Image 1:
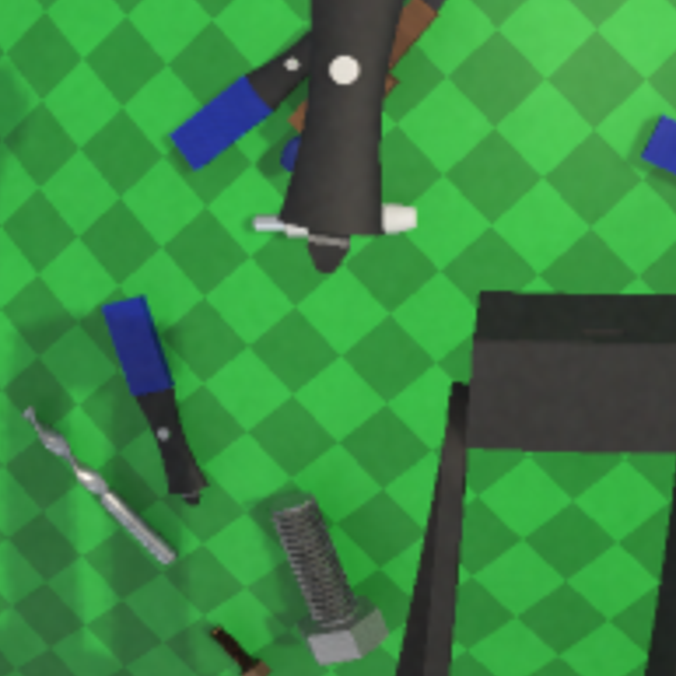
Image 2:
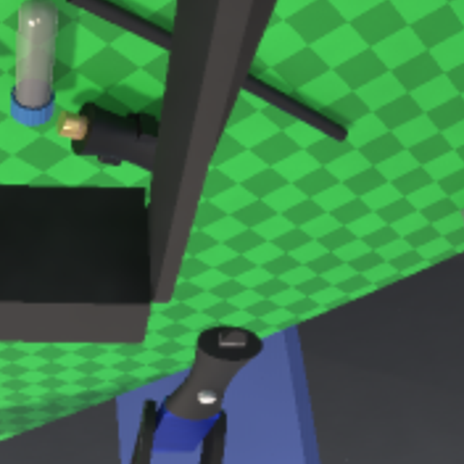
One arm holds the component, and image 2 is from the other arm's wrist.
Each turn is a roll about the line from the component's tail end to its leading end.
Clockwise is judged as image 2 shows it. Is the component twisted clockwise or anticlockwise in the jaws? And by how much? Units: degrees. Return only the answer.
anticlockwise, 7°

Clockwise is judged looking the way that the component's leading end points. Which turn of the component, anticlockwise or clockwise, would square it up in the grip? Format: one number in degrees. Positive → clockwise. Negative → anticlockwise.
-7

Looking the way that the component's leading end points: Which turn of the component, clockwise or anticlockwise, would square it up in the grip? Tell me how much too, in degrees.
anticlockwise, 7°
